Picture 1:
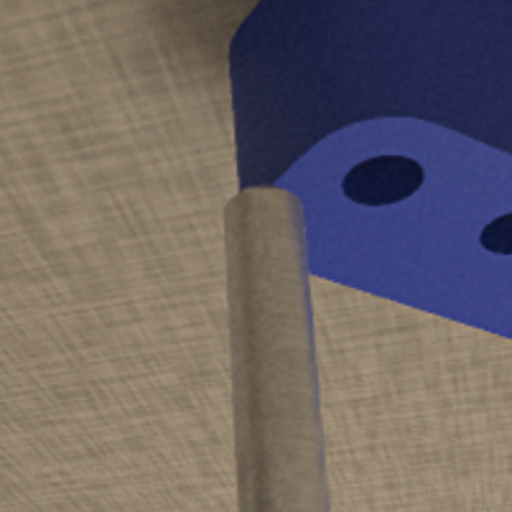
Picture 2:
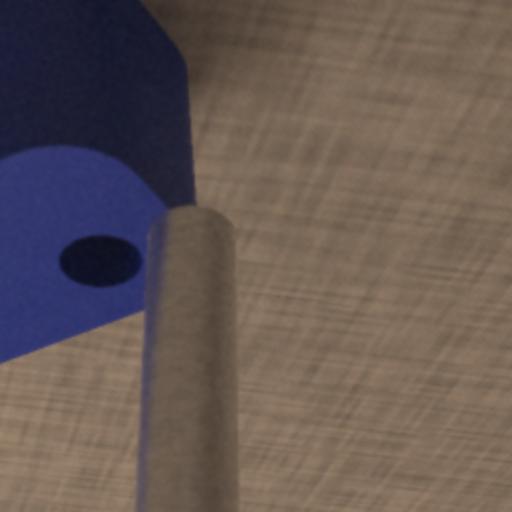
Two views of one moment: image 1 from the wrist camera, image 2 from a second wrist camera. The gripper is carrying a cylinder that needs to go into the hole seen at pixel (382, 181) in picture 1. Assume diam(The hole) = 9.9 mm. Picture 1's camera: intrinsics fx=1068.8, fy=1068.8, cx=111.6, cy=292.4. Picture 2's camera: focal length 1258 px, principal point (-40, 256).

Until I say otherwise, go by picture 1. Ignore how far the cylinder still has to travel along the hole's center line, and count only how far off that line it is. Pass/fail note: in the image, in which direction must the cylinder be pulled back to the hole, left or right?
Right

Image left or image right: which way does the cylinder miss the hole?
Image left

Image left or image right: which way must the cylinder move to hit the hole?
Image right

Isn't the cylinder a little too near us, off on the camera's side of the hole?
Yes

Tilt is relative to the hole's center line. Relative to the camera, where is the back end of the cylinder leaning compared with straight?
Away from the camera

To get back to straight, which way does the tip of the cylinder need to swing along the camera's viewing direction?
Away from the camera

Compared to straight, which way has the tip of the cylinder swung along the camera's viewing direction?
Toward the camera
